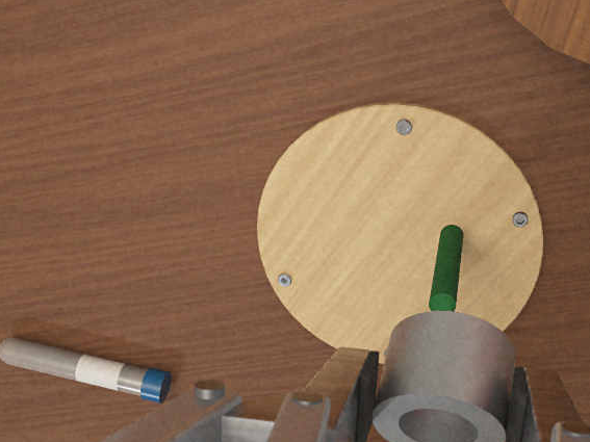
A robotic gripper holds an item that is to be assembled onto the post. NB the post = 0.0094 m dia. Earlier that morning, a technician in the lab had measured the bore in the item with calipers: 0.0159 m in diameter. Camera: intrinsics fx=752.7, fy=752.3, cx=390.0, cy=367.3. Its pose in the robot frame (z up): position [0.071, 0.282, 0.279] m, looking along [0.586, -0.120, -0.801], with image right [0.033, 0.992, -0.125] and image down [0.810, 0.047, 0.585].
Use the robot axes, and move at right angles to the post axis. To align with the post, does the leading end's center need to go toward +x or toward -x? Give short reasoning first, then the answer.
Move to the right ≈ -3.9 mm, along [0.09, 1.00, 0.00]
Move further from the camera ≈ 44.6 mm, along [1.00, -0.09, 0.00]
x: -3.9 × 0.09 + 44.6 × 1.0 = 44.2 mm
Answer: +x
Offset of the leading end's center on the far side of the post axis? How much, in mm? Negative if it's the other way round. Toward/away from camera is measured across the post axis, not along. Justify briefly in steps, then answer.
Leading end at (452, 348), post at (442, 307)
Gap along the axis ≈ 88.6 mm
Pushed straight on, it lands at (469, 184)
Its miss has a component of 124.8 px nearer to the camera
Scale that way ≈ 2.8 px/mm
Offset = 124.8 / 2.8 = 44.6 mm
Answer: -44.6
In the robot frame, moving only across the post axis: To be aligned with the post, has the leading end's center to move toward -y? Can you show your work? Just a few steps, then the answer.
Move to the right ≈ -3.9 mm, along [0.09, 1.00, 0.00]
Move further from the camera ≈ 44.6 mm, along [1.00, -0.09, 0.00]
y: -3.9 × 1.0 + 44.6 × -0.09 = -7.9 mm
Answer: yes
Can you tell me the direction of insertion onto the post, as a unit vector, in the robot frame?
[0.00, 0.00, -1.00]
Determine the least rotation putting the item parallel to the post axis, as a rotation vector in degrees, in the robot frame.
[-5, -21, 0]
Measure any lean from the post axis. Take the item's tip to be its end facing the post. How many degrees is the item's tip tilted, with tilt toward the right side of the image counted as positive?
3°
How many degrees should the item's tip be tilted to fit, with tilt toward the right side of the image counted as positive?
-3°
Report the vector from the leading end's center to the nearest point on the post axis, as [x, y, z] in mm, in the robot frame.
[44.0, -8.0, 0.0]
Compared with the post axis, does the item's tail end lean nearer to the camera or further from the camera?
further
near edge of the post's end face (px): (443, 299)
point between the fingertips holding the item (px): (442, 392)
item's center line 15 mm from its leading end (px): (441, 410)
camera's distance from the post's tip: 25.7 cm
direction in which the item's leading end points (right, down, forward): [0.19, -0.83, 0.52]
